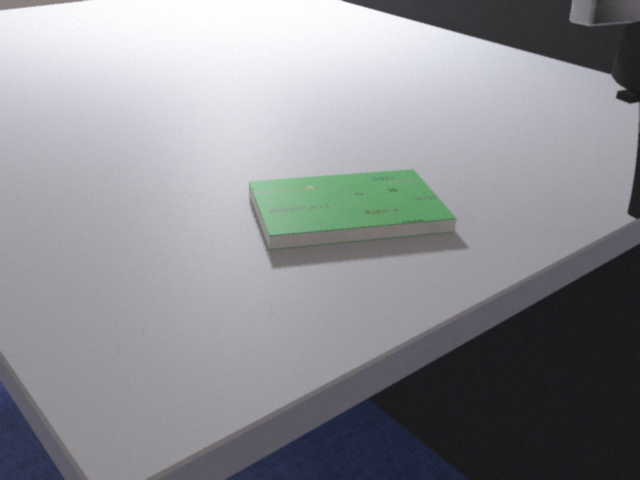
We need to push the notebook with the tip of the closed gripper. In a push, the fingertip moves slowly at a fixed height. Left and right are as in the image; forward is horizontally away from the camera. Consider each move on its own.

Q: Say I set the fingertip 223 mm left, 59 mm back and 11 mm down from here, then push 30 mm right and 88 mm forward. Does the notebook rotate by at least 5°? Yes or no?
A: Yes

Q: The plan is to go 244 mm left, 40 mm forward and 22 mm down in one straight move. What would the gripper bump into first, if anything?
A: The notebook

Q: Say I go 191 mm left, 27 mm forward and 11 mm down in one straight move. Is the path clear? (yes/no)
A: no

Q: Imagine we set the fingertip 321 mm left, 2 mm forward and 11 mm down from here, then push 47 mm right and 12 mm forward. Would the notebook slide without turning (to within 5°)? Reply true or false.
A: true

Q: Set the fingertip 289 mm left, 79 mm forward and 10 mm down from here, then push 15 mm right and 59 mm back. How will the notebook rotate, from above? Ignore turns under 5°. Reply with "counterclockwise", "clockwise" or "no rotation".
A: counterclockwise

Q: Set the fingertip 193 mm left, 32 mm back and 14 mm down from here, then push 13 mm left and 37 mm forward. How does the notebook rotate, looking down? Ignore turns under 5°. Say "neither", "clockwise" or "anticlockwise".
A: anticlockwise

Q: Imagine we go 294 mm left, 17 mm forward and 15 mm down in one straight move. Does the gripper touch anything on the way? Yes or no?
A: Yes

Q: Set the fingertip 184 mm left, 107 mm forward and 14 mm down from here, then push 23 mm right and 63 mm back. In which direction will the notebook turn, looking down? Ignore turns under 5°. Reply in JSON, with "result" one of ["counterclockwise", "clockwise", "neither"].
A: {"result": "clockwise"}

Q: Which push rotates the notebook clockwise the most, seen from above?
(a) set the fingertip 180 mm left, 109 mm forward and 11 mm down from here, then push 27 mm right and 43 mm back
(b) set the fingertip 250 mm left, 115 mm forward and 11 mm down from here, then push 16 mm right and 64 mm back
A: (a)

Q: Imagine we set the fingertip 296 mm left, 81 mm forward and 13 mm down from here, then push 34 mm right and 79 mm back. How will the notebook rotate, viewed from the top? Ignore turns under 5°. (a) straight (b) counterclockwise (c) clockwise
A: b

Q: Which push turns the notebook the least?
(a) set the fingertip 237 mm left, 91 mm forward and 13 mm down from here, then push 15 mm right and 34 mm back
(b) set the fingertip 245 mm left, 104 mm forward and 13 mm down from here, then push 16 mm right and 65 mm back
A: (b)
